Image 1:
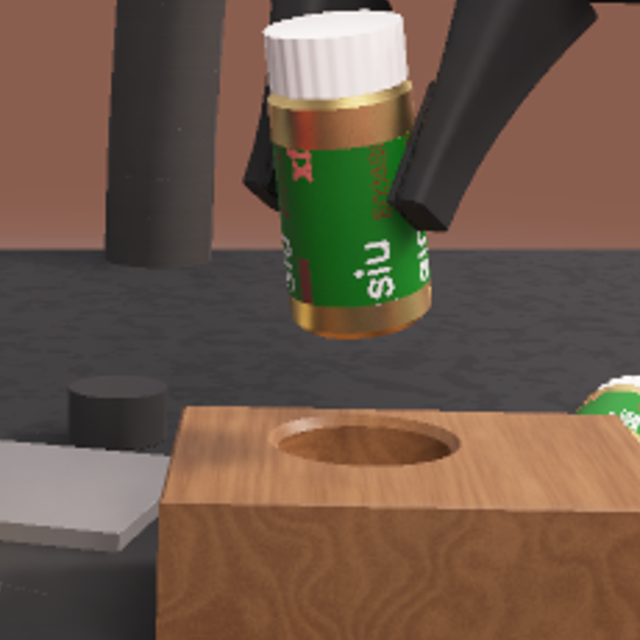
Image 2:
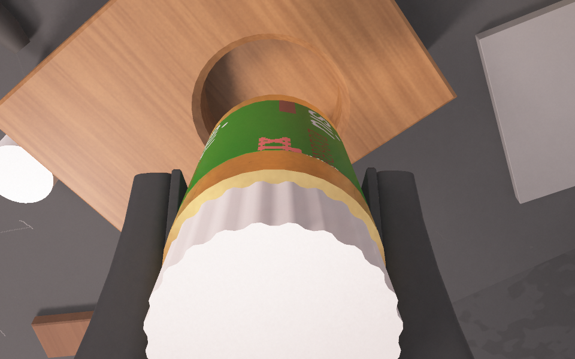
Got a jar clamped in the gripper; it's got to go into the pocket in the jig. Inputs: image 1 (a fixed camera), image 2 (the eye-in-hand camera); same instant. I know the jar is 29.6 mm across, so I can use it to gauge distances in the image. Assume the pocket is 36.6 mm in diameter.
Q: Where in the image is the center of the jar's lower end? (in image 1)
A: [362, 316]

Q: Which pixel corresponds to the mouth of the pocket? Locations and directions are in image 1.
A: [364, 439]

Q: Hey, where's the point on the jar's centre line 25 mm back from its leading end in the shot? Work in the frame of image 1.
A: [350, 202]

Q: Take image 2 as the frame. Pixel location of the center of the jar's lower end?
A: [275, 160]

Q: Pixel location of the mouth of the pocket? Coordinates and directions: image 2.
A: [271, 111]

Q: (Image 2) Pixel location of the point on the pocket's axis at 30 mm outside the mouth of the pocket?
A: [269, 172]

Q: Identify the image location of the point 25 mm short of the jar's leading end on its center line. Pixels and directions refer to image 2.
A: [274, 205]

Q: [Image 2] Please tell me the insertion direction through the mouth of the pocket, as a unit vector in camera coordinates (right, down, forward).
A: [-0.01, -0.53, 0.85]

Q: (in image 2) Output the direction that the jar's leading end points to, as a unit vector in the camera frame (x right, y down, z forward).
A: [-0.02, -0.34, 0.94]

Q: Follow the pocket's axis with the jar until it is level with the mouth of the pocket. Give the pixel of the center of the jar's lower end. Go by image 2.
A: [276, 109]

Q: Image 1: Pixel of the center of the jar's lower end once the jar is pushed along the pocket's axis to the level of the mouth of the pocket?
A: [358, 438]

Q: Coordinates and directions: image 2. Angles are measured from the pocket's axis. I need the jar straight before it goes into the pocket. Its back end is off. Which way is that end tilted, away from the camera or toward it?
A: Toward the camera.

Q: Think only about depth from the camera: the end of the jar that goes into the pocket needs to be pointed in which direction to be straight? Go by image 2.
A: Toward the camera

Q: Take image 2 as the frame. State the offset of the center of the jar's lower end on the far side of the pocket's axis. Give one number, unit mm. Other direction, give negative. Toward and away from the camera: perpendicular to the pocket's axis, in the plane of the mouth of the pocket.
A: -1

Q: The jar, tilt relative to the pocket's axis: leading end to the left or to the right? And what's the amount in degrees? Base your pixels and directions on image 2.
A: 0°

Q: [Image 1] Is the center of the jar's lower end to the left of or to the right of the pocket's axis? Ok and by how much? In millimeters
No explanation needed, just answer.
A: 1 mm left

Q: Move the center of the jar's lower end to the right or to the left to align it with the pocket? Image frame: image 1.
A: right

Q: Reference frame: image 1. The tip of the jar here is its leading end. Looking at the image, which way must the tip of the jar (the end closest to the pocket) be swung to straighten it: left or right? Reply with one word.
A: left
